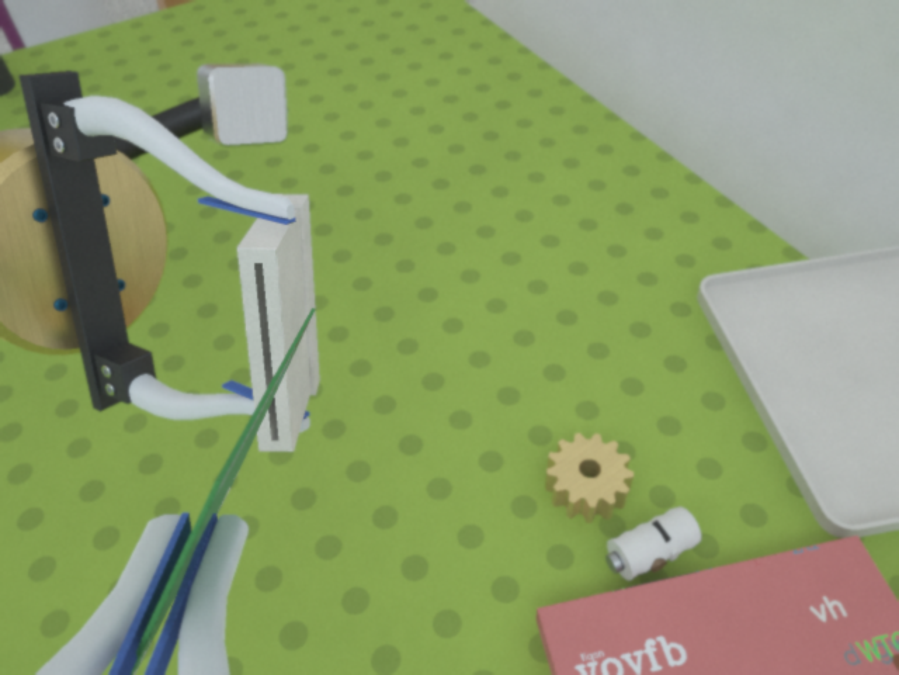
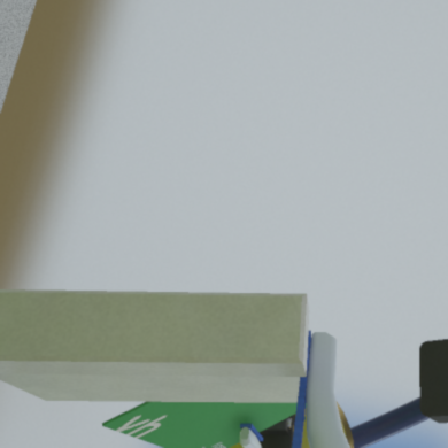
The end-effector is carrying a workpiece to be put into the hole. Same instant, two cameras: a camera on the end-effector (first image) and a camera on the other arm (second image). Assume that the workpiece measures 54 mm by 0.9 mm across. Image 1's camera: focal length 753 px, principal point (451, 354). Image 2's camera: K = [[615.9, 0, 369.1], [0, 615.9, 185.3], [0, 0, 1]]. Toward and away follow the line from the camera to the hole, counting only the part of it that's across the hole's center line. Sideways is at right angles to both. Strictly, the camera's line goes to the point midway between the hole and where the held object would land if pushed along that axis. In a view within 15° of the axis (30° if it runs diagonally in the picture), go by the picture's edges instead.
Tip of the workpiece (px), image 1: (271, 398)
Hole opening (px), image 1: (267, 357)
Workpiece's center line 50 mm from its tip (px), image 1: (217, 500)
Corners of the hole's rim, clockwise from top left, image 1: (253, 263), (262, 263), (278, 440), (271, 440)
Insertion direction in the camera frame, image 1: [-0.02, -0.45, 0.89]
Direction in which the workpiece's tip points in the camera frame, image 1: [-0.02, -0.34, 0.94]
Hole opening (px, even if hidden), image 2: (181, 380)
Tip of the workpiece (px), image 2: (194, 378)
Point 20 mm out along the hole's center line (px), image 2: (197, 396)
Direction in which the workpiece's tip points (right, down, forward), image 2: [-0.09, -0.50, -0.86]
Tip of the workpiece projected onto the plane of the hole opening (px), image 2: (177, 361)
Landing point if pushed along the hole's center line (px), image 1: (284, 362)
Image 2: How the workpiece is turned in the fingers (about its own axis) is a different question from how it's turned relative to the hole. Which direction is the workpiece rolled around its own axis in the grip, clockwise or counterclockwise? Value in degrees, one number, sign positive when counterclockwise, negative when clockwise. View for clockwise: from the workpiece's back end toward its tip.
-26
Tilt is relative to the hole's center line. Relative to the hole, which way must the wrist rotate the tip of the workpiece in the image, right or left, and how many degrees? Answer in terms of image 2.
Right, 7 degrees
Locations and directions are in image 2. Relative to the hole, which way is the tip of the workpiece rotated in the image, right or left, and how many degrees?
Left, 7 degrees
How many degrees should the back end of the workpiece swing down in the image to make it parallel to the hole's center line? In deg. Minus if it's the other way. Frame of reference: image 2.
-1
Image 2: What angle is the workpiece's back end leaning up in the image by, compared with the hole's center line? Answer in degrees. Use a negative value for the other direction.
-1
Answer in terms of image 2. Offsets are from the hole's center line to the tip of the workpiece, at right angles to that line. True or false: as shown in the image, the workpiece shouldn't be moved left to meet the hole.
True
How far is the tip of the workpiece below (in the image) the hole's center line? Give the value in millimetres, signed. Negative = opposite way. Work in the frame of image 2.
-5
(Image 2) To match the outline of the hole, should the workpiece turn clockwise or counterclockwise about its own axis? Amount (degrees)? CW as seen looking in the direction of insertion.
Counterclockwise, 26°
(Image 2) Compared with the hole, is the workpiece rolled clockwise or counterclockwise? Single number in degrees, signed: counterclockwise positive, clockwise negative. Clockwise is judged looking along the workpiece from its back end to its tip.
-26
